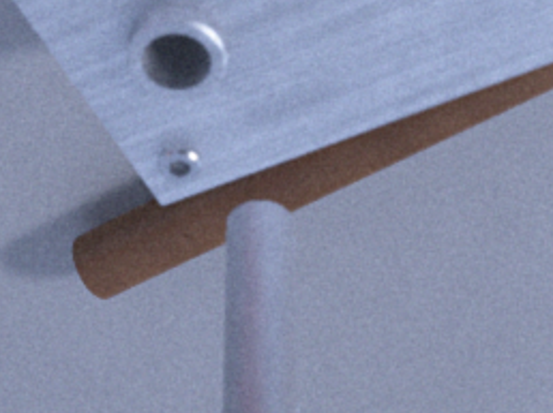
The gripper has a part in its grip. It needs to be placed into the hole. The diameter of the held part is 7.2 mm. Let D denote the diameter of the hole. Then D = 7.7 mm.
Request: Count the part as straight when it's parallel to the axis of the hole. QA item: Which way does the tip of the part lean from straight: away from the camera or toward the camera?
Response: The tip leans 2° toward the camera.

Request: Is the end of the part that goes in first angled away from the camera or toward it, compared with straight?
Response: toward

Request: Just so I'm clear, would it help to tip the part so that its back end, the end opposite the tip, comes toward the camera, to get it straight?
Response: Yes

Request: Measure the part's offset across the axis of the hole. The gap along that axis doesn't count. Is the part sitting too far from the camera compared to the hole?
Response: Yes

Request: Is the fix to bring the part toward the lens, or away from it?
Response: Toward the lens, 11 mm.

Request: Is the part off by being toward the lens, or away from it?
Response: Away from the lens, 11 mm.

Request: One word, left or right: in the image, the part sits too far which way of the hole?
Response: right
